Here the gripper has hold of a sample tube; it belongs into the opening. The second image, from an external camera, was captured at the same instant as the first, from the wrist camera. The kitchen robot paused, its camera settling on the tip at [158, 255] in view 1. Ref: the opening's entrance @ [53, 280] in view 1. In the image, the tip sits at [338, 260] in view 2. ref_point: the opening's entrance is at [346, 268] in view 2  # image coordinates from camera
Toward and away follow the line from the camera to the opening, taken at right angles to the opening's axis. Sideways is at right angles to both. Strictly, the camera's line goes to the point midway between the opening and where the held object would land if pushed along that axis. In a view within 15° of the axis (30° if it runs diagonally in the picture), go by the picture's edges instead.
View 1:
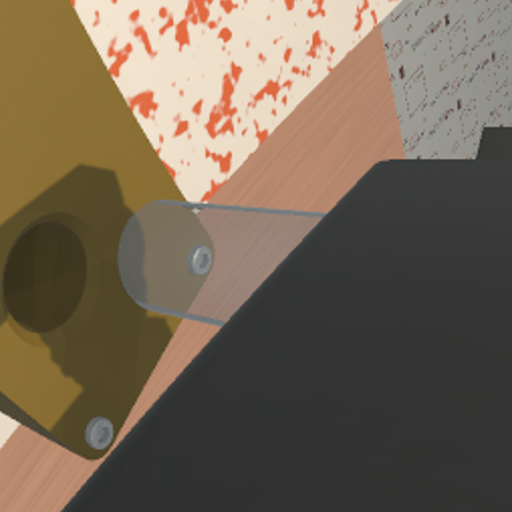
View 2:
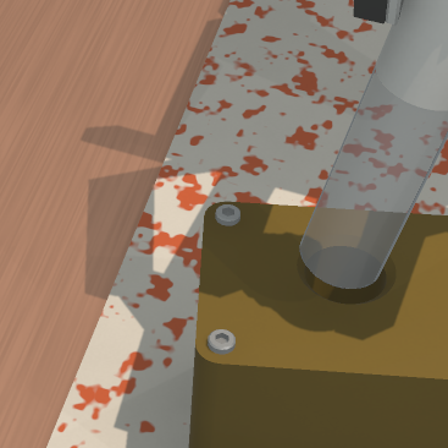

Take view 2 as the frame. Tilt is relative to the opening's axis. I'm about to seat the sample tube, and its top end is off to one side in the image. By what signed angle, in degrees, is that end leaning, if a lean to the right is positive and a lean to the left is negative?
11°

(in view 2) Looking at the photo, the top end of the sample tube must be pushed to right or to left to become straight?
left

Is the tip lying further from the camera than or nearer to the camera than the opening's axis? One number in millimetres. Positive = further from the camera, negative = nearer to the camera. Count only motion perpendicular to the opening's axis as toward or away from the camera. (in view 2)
-12.2

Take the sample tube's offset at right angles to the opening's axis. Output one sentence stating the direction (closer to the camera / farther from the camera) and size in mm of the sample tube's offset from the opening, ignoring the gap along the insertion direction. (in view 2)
The sample tube is 12.2 mm closer to the camera.

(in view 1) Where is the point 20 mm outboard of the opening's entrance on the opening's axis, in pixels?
[137, 312]

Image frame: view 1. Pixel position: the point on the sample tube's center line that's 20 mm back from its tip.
[242, 268]

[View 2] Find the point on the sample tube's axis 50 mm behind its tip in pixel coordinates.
[426, 69]

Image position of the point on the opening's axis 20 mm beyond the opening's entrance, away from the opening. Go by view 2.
[358, 201]

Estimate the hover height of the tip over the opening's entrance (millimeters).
13.6 mm

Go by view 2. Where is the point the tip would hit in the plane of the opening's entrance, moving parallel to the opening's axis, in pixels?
[331, 305]

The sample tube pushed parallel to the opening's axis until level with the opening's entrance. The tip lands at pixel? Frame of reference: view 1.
[102, 238]

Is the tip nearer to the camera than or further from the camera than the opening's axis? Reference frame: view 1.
Further
